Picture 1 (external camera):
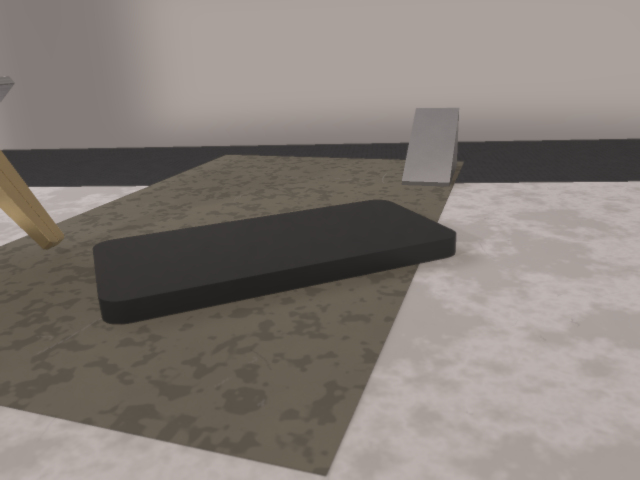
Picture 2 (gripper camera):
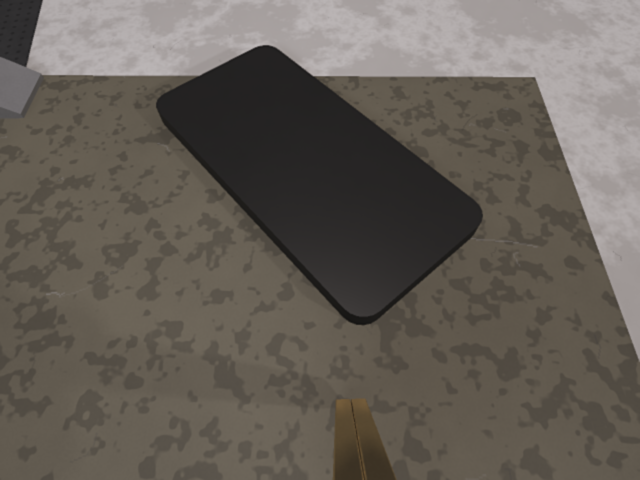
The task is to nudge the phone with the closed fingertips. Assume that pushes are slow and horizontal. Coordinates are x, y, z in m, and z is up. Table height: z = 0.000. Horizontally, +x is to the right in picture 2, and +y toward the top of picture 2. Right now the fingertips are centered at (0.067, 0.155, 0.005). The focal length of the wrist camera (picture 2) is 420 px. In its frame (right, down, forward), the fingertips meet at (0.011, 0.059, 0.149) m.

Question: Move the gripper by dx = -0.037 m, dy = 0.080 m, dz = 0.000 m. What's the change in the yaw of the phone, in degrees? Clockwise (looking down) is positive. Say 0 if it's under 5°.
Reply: 0
